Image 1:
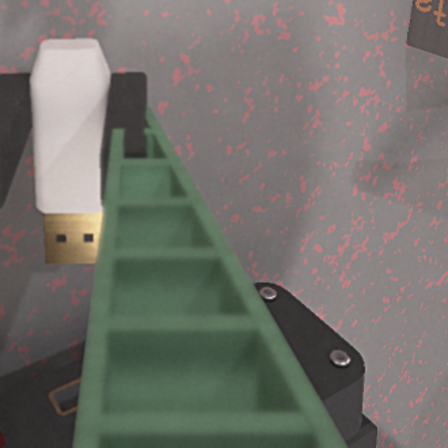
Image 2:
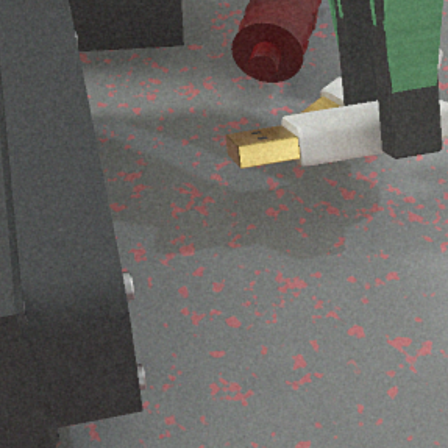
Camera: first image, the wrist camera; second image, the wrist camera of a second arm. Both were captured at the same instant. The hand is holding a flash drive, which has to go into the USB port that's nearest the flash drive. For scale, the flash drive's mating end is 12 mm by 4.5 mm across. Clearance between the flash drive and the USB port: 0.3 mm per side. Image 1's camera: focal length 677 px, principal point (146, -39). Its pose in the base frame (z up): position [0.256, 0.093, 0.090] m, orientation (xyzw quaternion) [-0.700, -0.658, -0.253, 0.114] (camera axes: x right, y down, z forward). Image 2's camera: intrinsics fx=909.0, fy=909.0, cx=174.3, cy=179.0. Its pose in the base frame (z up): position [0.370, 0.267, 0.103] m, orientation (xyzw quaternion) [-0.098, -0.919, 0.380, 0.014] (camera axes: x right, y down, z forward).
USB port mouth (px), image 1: (86, 390)
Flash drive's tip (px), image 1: (77, 257)
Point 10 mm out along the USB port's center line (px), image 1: (84, 346)
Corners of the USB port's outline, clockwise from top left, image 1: (51, 394), (108, 368), (119, 385), (62, 413)
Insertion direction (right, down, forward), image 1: [0.01, 0.98, 0.20]
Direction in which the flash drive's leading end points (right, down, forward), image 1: [0.01, 0.98, 0.20]
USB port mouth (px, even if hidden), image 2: (94, 154)
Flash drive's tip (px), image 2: (232, 151)
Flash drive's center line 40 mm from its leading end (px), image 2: (425, 118)
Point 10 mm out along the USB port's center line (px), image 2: (146, 146)
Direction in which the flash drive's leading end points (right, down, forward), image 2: [-0.98, 0.17, -0.11]
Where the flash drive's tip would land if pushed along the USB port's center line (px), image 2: (97, 174)
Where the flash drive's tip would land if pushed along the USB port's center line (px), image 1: (80, 373)
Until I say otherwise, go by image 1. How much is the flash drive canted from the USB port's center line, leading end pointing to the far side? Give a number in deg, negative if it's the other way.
0
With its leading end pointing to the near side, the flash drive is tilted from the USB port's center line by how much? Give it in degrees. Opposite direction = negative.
0
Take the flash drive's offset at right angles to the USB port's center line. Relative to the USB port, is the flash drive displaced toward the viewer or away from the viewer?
Away from the viewer
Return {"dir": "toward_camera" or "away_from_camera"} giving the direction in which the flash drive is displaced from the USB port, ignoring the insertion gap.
{"dir": "away_from_camera"}
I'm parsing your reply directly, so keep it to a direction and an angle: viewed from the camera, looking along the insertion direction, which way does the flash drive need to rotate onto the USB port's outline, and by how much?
counterclockwise 30°
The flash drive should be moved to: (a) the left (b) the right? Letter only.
b
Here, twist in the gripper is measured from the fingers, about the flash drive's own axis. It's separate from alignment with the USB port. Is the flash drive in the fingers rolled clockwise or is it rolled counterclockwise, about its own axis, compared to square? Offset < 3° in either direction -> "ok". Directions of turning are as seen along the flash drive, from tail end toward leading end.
ok
